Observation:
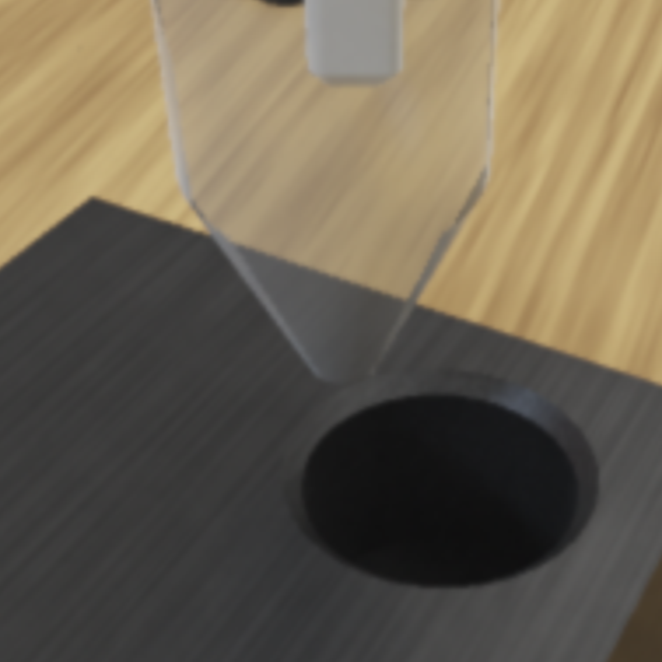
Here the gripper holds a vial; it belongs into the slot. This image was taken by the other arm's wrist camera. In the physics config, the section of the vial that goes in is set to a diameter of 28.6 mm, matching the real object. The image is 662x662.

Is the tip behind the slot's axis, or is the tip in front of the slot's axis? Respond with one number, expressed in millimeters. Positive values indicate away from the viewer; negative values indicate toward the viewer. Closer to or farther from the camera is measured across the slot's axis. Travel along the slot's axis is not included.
8.2
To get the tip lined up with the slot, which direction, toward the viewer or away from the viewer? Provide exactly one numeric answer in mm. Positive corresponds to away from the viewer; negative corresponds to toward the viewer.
-8.2
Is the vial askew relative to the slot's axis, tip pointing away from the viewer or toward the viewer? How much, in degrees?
5° away
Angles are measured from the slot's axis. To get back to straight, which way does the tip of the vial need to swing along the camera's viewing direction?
Toward the camera
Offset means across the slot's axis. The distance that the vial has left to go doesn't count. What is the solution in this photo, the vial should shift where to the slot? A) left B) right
B
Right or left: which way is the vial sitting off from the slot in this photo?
left
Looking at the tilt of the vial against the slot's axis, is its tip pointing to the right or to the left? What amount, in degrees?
1° right
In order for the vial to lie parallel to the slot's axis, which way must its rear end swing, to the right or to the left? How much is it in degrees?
1° right
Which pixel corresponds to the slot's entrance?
(441, 470)
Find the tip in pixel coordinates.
(344, 360)
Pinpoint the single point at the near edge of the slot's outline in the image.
(443, 573)
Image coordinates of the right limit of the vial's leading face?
(378, 360)
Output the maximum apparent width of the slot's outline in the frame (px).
279
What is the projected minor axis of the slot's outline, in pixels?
192
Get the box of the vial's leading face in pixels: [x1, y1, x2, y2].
[310, 336, 378, 384]
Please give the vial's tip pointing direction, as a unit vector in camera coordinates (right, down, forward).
[-0.06, 0.68, 0.73]
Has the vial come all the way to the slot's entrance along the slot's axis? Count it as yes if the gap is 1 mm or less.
No
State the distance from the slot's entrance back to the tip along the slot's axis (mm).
7.8
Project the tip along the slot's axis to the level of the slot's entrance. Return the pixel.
(345, 416)
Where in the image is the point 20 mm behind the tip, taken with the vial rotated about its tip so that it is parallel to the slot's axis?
(341, 197)
